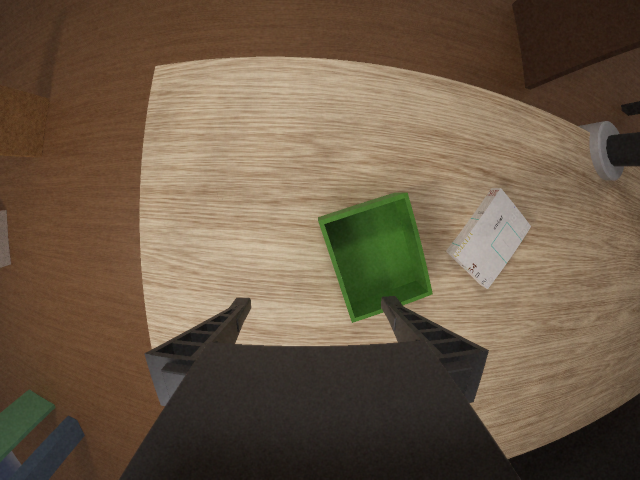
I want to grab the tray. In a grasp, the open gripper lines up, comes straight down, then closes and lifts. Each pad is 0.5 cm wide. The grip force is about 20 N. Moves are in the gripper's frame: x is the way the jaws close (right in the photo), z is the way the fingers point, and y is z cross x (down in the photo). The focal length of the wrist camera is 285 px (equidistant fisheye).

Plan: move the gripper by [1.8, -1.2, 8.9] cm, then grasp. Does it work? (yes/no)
yes

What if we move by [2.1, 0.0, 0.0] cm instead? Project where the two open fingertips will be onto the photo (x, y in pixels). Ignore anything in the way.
[283, 303] and [411, 300]

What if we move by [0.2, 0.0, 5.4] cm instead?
[267, 278] and [368, 277]

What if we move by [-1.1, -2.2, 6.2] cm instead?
[252, 249] and [352, 249]

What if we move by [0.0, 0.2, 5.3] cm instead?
[265, 280] and [366, 280]
